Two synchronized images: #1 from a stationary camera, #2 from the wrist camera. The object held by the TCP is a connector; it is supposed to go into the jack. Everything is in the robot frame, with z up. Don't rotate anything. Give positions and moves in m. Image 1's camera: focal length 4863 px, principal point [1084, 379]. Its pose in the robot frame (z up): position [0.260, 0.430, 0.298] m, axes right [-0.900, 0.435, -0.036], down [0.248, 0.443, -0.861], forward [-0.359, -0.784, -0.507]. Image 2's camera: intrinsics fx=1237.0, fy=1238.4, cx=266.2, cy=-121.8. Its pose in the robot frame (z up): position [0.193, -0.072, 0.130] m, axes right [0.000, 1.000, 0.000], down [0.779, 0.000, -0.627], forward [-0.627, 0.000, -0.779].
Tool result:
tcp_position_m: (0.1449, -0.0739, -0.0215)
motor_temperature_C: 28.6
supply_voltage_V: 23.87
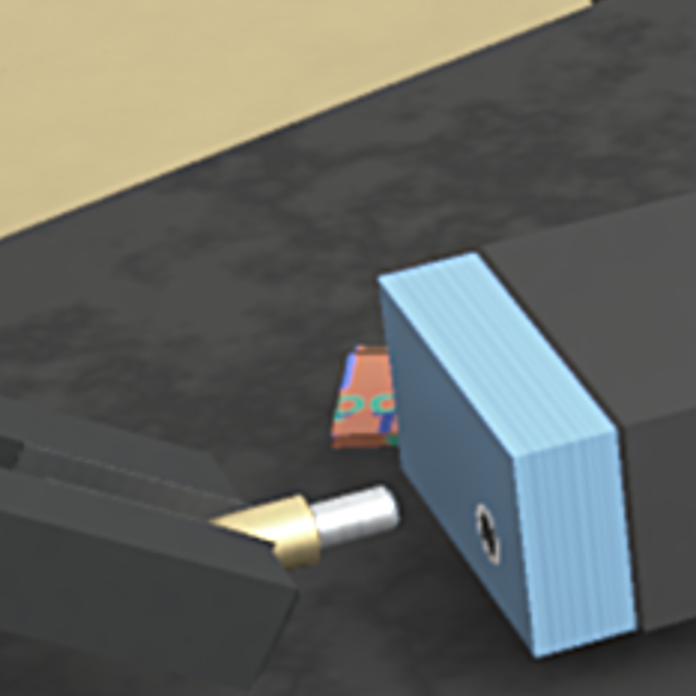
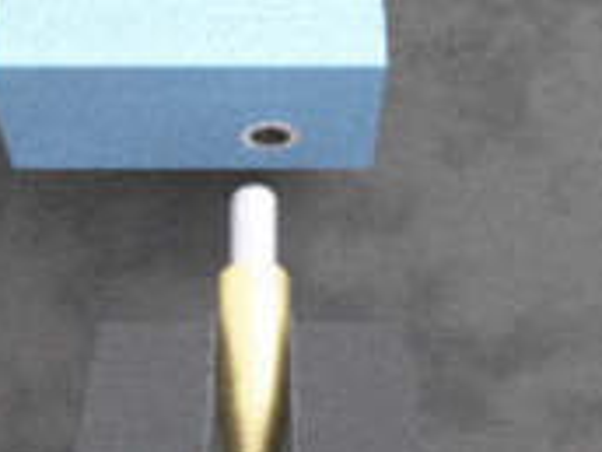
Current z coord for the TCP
-0.0215
